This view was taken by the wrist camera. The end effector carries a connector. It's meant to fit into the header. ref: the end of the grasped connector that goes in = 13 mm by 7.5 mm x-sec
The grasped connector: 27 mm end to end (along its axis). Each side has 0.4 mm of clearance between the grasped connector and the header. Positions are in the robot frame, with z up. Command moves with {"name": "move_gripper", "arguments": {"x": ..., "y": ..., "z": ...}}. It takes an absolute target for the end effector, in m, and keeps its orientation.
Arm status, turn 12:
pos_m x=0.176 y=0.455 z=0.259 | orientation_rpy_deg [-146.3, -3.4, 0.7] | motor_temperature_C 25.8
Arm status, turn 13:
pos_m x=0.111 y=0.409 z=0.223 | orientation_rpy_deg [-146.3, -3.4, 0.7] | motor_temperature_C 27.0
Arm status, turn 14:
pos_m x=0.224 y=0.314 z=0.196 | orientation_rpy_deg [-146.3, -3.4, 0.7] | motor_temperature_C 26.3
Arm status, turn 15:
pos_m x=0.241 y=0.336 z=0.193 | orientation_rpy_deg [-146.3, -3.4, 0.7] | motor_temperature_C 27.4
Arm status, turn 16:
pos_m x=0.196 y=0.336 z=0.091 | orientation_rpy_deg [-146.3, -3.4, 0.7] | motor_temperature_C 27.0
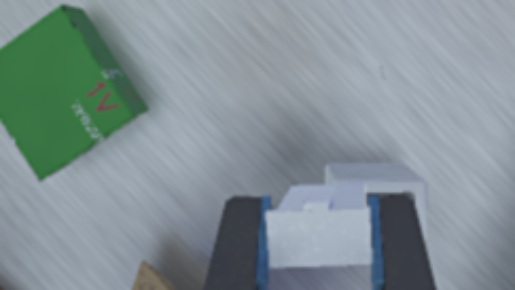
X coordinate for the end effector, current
0.196 m
